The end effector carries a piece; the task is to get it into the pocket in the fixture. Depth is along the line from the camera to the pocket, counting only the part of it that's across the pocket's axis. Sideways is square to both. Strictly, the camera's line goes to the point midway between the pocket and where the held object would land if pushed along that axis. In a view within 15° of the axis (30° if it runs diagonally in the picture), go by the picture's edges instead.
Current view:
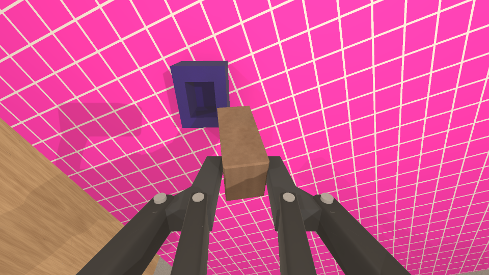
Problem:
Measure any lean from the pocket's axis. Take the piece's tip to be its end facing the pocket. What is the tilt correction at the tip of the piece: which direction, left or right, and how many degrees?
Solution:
Right, 12°
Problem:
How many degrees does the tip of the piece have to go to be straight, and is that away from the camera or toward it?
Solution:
7°, away from the camera
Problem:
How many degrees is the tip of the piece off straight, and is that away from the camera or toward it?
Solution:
7°, toward the camera
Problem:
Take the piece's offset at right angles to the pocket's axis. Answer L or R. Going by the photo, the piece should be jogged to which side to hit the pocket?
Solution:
L
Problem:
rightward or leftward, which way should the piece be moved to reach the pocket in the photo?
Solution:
leftward
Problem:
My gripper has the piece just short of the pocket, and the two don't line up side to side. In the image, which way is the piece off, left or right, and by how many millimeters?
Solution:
Right, 30.4 mm
